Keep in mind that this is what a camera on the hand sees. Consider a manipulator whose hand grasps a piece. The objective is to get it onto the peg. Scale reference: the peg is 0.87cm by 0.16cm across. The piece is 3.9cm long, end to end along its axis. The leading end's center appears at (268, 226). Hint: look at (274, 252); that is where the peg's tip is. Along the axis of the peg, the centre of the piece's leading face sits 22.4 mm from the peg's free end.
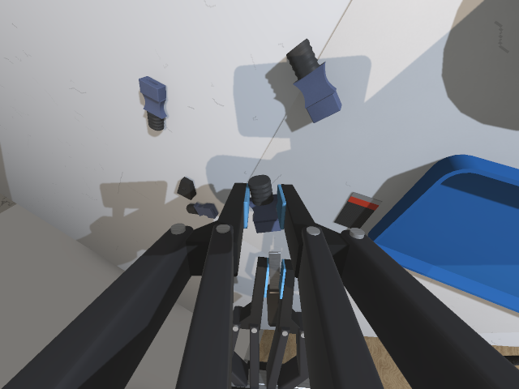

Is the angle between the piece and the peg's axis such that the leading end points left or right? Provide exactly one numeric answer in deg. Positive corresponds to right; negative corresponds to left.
7
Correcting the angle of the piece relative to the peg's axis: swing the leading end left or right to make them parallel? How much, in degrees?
7 deg left
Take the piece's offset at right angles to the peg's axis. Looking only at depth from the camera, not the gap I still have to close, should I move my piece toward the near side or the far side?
Toward the near side.
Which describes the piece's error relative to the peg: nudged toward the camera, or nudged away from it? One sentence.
It's nudged away from the camera.
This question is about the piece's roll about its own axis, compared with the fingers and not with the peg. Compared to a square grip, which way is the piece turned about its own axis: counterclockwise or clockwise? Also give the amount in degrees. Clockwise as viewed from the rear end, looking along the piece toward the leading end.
0 deg
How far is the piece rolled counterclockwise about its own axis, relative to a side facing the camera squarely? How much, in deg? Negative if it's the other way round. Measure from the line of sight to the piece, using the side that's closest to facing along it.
-7
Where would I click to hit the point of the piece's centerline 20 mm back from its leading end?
(264, 205)
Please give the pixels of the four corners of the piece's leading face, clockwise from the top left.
(256, 223), (280, 220), (281, 230), (256, 233)
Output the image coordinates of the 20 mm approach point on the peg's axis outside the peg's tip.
(274, 234)
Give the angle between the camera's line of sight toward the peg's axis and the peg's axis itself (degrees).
34
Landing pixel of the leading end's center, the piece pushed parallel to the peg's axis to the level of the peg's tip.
(269, 246)
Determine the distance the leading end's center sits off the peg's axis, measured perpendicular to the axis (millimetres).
6
